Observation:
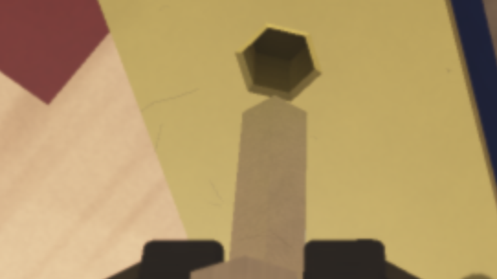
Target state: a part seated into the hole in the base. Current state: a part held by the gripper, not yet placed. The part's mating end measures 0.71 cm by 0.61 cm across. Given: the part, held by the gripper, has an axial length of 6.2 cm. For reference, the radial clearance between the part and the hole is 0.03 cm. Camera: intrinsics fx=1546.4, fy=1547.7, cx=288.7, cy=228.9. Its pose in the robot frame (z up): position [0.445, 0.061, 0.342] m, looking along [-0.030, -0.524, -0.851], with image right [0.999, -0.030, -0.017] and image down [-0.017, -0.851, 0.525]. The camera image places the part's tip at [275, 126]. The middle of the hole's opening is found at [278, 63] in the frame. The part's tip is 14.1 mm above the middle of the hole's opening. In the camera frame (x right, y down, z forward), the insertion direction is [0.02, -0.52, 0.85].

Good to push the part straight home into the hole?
Not yet. Turn the part 15.1 degrees counterclockwise, as seen from its tail end. Then slide it straight in.
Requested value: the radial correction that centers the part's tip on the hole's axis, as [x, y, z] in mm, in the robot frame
[0.0, -0.1, 0.0]
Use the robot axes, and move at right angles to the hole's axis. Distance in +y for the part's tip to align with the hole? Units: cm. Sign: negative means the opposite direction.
0.0
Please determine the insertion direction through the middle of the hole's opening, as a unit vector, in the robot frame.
[0.00, 0.00, -1.00]
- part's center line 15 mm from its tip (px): [270, 206]
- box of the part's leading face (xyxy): [247, 99, 302, 152]
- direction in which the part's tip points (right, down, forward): [0.02, -0.52, 0.85]
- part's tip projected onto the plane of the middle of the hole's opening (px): [278, 62]
